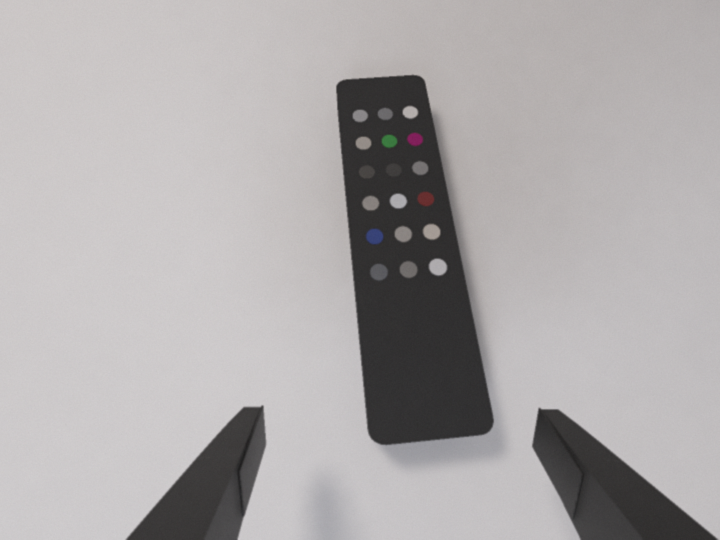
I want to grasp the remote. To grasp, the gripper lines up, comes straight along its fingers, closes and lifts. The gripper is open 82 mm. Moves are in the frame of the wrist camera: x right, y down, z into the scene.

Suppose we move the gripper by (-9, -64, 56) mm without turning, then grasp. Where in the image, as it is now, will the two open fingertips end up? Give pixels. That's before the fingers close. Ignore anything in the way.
(274, 232) and (459, 234)

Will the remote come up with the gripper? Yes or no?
Yes
